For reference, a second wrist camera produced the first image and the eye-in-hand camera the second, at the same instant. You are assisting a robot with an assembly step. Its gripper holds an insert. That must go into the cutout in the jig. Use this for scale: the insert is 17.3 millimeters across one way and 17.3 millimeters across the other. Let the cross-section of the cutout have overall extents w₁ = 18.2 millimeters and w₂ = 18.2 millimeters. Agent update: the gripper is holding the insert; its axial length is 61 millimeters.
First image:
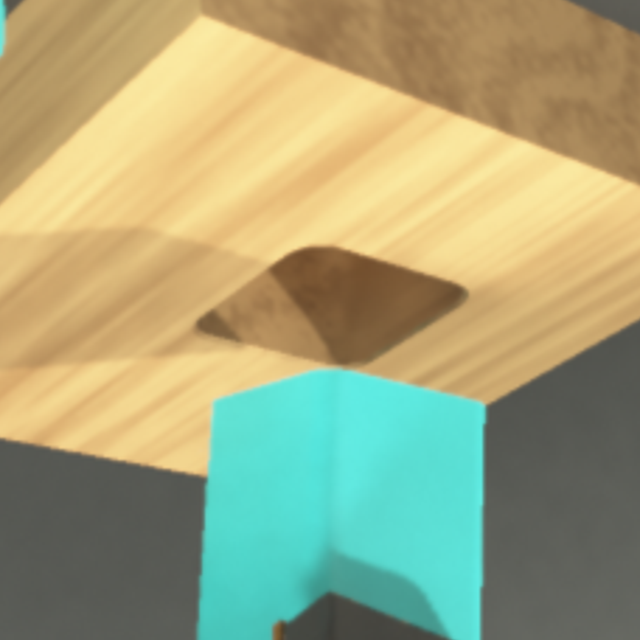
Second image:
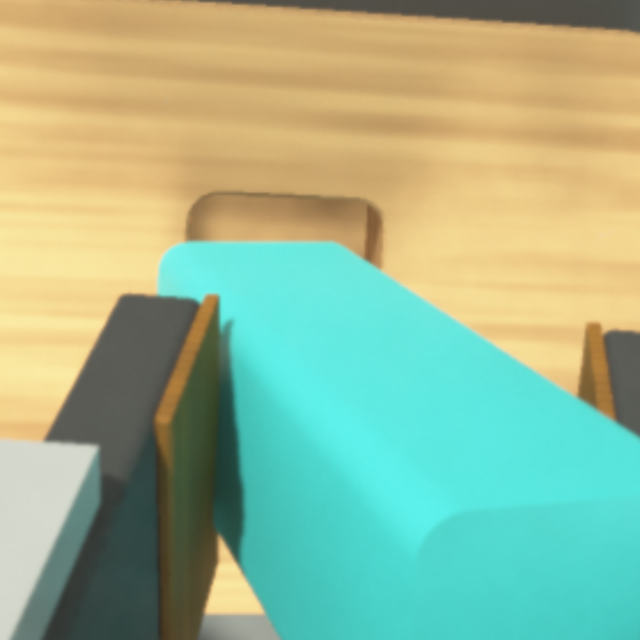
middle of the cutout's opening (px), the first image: x=330, y=312
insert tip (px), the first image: x=347, y=404
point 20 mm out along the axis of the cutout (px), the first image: x=352, y=529
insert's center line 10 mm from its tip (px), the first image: x=342, y=524
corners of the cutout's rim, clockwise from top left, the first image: x=184, y=332, x=309, y=240, x=477, y=292, x=348, y=373
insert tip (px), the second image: x=254, y=339
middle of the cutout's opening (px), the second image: x=284, y=292
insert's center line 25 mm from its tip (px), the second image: x=343, y=431
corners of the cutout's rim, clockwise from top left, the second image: x=190, y=193, x=386, y=202, x=373, y=387, x=182, y=383
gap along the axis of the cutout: 10.3 mm
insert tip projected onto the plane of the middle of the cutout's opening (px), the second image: x=251, y=309
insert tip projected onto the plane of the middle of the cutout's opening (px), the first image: x=336, y=293
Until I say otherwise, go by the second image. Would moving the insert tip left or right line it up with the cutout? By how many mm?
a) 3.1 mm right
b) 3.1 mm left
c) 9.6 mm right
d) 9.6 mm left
a
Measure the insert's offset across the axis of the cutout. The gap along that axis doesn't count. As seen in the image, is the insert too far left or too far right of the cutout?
Too far left
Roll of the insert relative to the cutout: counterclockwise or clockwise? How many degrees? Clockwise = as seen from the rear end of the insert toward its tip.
0°
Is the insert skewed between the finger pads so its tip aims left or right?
left
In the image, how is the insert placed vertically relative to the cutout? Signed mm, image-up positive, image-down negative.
-1.5 mm
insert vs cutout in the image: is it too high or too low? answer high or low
low
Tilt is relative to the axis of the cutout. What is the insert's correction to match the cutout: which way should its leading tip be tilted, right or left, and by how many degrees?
Right, 13 degrees
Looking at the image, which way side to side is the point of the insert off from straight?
Left
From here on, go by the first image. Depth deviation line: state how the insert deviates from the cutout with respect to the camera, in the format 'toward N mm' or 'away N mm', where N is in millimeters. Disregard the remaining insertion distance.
toward 3.4 mm
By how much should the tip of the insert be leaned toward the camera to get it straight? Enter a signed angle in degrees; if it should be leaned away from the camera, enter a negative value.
-10°
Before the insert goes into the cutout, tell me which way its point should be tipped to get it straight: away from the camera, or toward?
Away
